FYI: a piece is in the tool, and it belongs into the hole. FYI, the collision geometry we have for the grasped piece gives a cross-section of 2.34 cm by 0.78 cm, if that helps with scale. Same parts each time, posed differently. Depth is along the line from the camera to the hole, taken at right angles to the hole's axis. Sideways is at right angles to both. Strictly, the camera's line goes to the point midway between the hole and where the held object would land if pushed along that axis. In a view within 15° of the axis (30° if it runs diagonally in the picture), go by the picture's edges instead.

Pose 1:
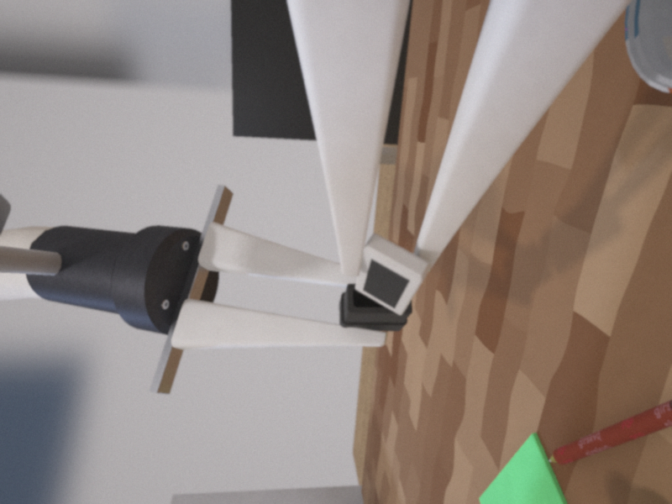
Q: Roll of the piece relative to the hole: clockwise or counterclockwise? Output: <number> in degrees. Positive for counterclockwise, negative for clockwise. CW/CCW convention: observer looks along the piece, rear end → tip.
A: -32
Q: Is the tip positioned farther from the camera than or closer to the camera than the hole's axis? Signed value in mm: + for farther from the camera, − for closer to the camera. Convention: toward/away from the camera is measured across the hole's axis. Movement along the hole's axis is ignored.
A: 0
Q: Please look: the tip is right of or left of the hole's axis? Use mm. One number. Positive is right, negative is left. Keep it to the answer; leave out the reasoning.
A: 0
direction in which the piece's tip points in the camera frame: [-0.03, 0.40, 0.92]
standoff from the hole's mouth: 5 mm

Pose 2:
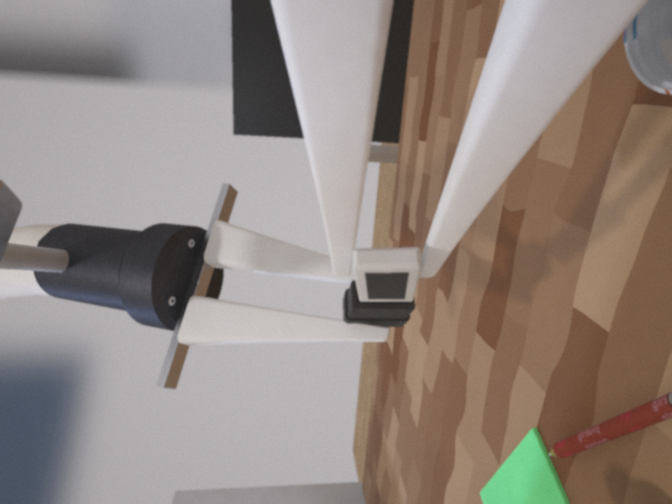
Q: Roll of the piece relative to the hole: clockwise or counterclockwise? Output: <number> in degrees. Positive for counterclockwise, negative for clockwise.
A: -1
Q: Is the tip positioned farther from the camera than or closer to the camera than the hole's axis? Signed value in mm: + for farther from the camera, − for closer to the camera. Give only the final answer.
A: -2
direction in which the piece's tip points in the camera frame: [0.10, 0.37, 0.92]
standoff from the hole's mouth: 8 mm

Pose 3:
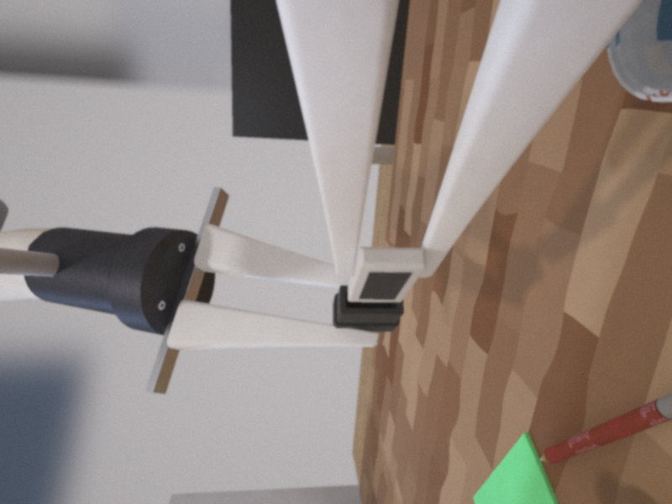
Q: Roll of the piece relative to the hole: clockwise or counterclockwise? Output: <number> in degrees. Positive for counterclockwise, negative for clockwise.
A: 0
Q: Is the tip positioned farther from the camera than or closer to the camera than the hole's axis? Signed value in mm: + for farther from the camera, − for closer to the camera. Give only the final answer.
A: 0
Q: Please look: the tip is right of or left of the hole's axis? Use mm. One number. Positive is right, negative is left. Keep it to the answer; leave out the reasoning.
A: 0
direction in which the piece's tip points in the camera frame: [-0.06, 0.38, 0.92]
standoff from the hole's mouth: 8 mm

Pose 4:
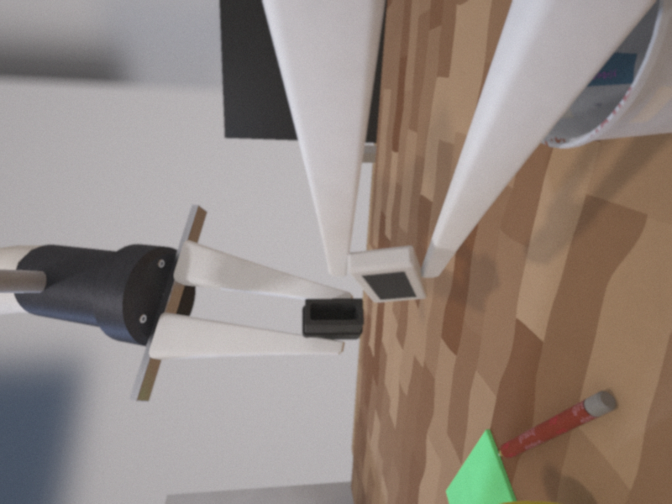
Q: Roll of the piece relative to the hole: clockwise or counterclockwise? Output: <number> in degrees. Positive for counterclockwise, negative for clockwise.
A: -1
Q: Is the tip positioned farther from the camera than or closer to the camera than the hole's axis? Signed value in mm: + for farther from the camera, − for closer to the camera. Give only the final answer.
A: 13
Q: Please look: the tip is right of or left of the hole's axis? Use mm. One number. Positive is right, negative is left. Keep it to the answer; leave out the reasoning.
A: 24
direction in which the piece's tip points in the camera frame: [0.29, 0.35, 0.89]
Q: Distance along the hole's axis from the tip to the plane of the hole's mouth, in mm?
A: Unclear when looking along the axis: about 15 to 38 mm. A side view would help.

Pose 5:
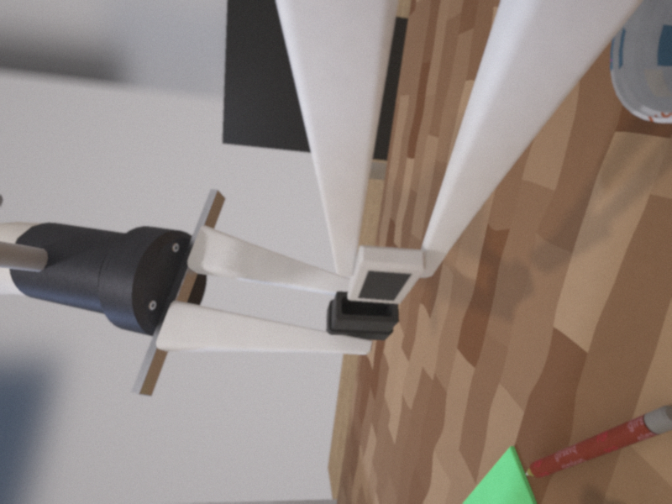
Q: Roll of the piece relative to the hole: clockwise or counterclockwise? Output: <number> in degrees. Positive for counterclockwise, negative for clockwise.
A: -2
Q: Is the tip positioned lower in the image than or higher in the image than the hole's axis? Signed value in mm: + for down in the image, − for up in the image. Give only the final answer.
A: -3
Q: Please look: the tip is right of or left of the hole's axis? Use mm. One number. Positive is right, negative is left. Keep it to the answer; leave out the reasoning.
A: 1
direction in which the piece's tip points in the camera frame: [-0.06, 0.38, 0.92]
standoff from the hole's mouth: 10 mm

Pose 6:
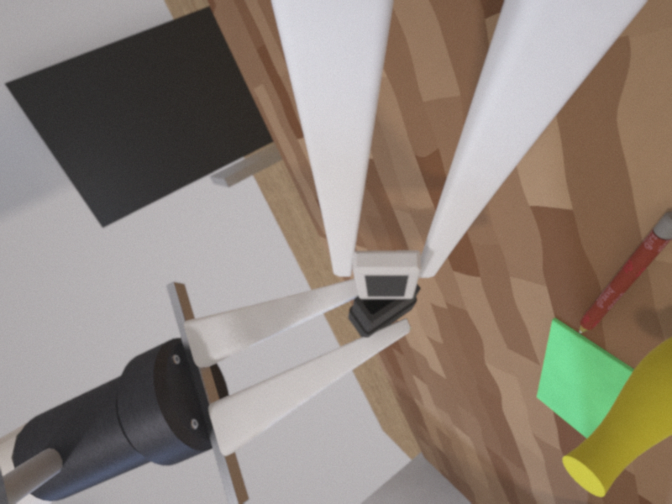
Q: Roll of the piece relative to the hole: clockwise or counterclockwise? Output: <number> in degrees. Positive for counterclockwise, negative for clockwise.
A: -36
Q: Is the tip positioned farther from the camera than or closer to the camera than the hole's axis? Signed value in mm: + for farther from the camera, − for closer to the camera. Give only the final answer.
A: -2
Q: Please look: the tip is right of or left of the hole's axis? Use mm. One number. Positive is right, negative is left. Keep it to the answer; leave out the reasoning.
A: -1
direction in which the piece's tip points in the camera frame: [0.10, 0.31, 0.94]
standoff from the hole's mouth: 8 mm

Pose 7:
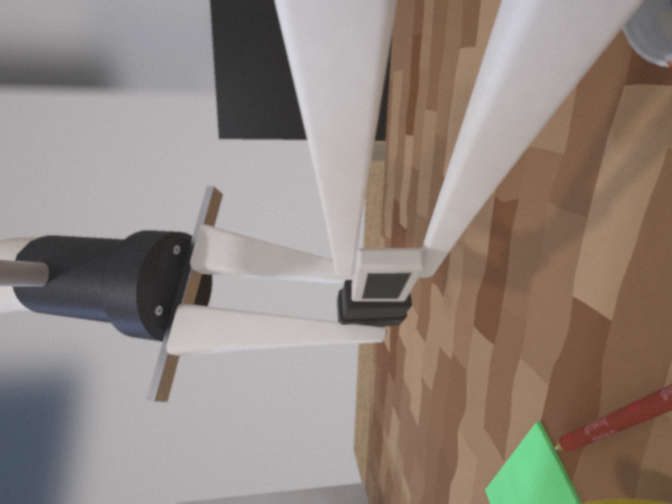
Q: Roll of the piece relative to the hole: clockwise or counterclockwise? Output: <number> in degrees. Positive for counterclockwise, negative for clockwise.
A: -3
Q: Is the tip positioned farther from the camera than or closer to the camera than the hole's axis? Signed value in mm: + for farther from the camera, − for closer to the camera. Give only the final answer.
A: 0
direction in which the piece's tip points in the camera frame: [-0.01, 0.36, 0.93]
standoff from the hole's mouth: 1 mm

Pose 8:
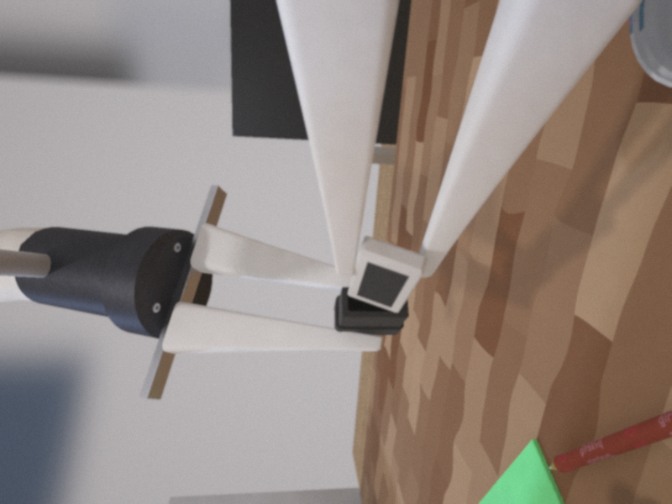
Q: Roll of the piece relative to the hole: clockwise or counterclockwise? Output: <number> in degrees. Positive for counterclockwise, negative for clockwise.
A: -20
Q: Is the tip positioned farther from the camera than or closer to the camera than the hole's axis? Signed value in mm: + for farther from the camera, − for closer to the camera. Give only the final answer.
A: 2
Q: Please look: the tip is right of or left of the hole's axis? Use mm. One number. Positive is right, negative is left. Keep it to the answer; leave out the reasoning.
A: -1
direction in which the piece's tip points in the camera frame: [-0.07, 0.43, 0.90]
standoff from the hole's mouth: 0 mm
